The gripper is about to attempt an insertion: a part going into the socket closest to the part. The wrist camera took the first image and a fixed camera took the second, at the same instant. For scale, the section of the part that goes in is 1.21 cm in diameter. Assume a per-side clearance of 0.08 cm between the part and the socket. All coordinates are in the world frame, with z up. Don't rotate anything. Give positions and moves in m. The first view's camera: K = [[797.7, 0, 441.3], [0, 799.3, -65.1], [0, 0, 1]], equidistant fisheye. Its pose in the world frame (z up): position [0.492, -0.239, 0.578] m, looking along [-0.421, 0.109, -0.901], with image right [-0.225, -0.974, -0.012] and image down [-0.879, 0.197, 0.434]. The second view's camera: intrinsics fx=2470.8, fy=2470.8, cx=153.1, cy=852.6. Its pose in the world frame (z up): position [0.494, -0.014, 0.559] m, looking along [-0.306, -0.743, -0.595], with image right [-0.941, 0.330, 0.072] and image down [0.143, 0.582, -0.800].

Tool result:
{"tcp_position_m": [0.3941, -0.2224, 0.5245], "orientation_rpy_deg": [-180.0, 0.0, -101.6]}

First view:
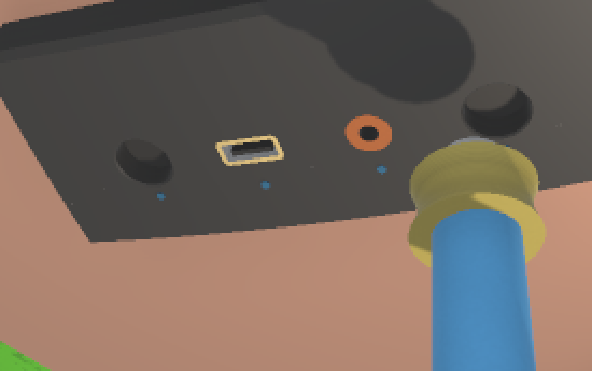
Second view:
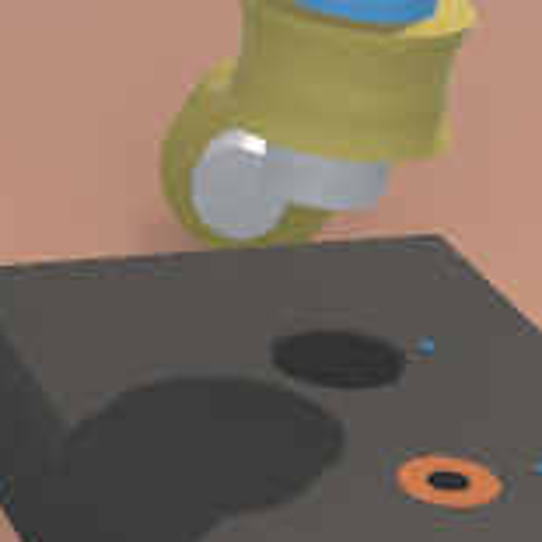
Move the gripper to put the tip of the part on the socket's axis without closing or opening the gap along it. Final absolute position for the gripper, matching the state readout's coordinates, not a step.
[0.3881, -0.2266, 0.5245]
